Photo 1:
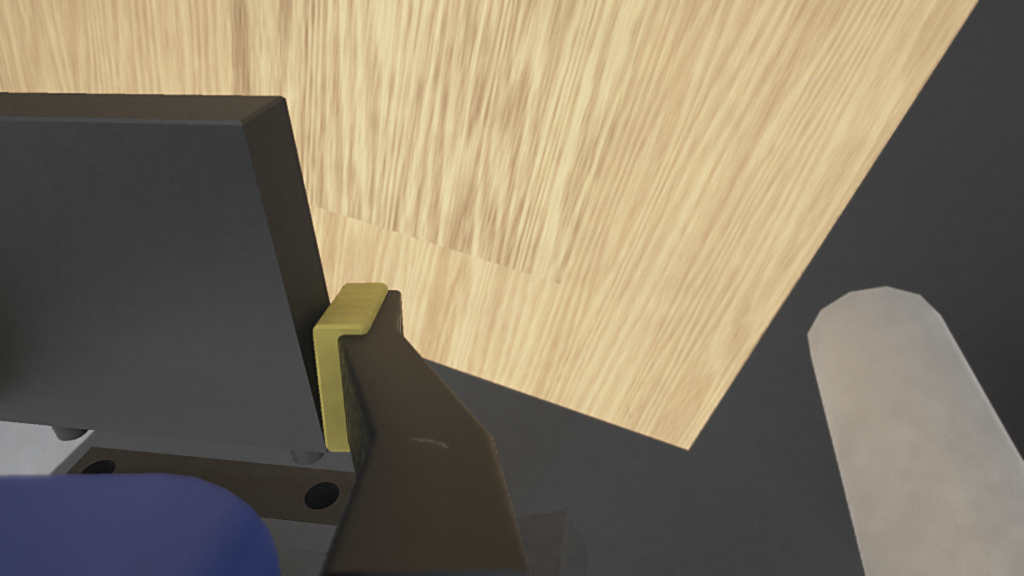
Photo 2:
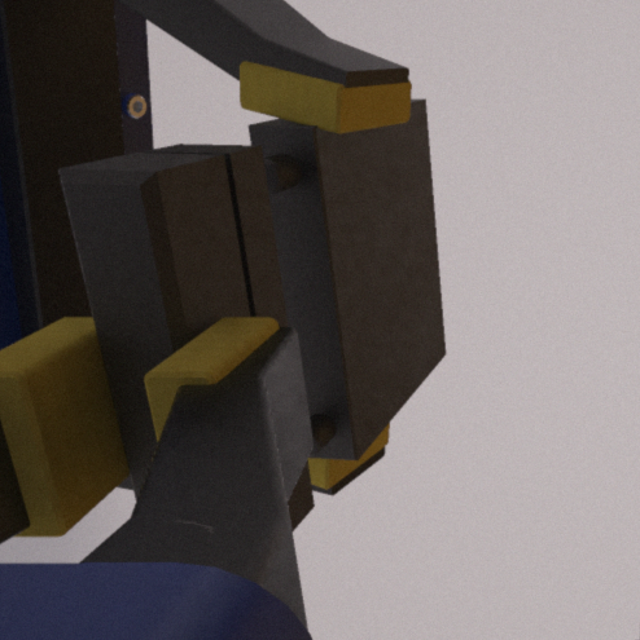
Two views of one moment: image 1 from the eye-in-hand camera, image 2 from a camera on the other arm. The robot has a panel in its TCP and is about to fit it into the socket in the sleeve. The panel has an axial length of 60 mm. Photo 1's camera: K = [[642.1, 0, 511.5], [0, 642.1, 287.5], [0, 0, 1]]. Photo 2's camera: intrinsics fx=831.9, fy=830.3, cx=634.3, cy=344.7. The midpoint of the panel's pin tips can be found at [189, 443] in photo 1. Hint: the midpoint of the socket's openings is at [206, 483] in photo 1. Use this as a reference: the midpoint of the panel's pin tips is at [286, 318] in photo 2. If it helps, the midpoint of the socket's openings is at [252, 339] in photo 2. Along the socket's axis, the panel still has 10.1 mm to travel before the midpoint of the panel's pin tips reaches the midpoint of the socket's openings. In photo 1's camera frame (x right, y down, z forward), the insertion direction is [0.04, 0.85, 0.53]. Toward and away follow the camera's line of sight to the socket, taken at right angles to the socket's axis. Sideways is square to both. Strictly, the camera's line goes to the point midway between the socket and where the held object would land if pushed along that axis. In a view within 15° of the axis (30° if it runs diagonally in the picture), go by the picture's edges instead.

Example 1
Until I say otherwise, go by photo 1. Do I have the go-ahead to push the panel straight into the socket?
Yes. It's lined up and straight, so slide it straight in.

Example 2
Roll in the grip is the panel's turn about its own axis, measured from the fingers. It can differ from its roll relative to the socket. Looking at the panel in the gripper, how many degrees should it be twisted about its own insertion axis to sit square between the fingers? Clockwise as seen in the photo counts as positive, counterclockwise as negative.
-10°

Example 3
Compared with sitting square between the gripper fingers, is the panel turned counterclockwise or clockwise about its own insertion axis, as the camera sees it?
Clockwise
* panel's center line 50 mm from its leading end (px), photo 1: [79, 178]
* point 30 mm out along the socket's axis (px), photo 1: [152, 354]
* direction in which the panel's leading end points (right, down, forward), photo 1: [0.03, 0.85, 0.53]
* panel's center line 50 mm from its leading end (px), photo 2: [397, 243]
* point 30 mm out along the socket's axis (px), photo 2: [338, 282]
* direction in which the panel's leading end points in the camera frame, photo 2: [-0.09, 0.36, -0.93]
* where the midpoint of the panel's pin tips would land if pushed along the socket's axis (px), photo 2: [253, 340]
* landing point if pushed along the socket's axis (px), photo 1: [205, 483]

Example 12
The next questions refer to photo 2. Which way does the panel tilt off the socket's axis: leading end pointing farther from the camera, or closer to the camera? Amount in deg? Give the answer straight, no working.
0°
